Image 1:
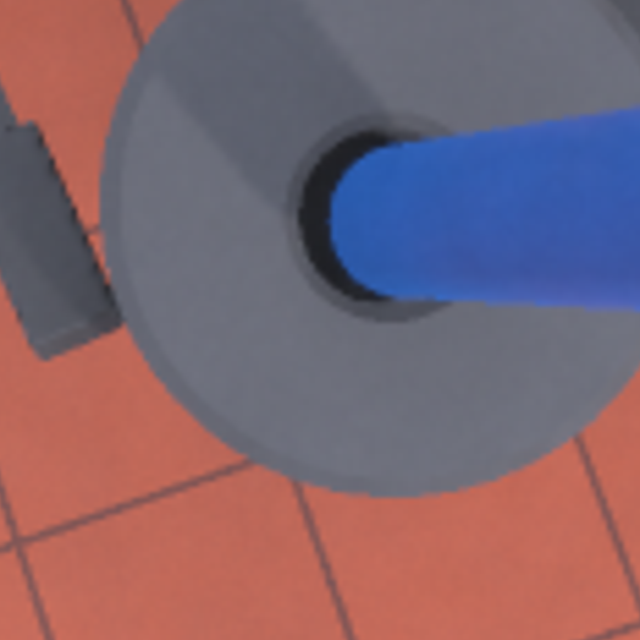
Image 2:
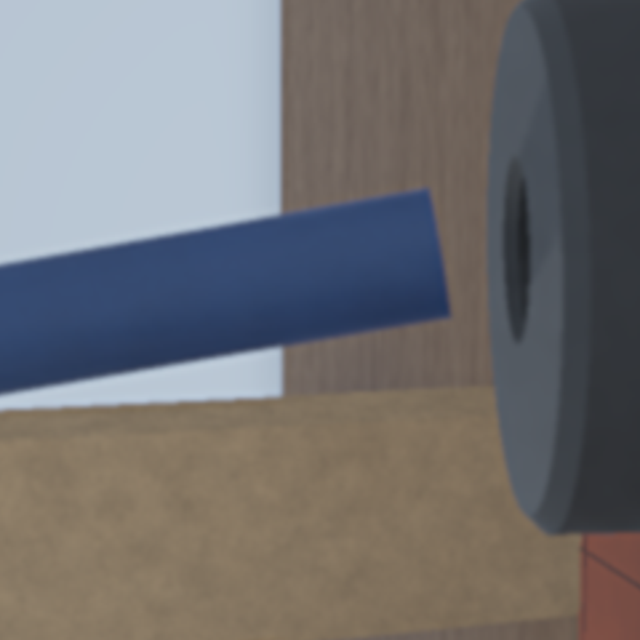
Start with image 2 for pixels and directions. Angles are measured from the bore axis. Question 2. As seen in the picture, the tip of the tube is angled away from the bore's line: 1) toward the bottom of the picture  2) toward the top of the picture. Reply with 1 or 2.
2
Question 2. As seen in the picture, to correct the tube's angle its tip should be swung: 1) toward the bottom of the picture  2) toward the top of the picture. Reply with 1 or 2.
1
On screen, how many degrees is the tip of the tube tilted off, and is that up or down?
9°, up
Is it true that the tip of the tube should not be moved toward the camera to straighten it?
Yes
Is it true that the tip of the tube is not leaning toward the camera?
No
